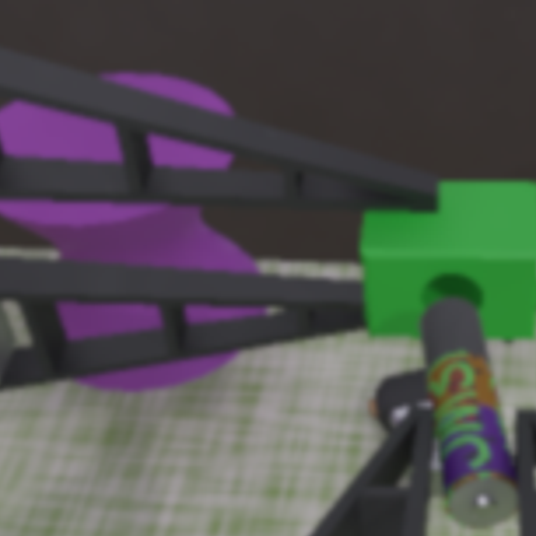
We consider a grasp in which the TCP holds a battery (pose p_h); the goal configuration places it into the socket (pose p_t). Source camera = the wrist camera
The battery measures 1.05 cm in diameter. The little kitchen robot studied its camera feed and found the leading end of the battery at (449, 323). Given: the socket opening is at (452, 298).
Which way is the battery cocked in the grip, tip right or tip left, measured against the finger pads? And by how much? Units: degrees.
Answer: left, 8°
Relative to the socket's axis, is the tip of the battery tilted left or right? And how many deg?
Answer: left, 7°
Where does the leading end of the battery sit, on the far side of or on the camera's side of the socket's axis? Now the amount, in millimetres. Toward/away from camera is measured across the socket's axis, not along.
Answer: camera's side, 1.4 mm
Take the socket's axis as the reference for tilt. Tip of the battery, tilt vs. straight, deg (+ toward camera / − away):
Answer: -8°
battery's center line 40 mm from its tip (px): (479, 483)
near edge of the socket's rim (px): (453, 273)
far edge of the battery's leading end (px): (449, 347)
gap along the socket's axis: 8.3 mm
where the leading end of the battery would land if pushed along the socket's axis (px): (451, 291)
